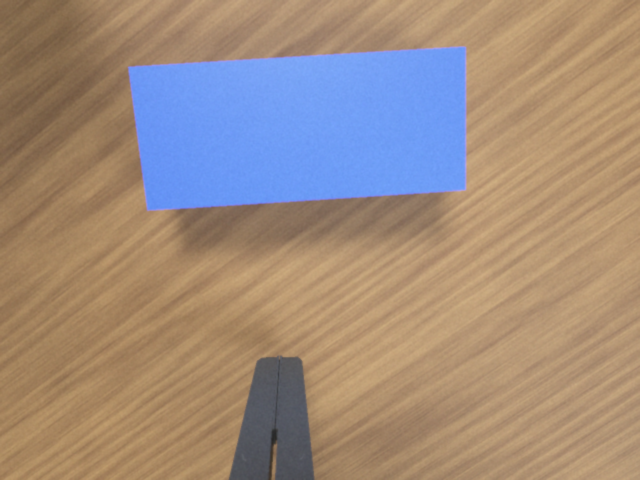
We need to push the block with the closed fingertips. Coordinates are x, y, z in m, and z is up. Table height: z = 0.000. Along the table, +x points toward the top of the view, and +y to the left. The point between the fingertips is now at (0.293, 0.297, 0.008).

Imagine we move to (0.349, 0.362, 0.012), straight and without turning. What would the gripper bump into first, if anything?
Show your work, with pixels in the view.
Path of the gripper's tip: (280, 363) to (23, 169)
Height above the table: 0.008 m to 0.012 m
Nothing is in the way.
Answer: Nothing

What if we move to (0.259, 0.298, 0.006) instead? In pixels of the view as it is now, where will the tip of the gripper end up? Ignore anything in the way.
(279, 462)
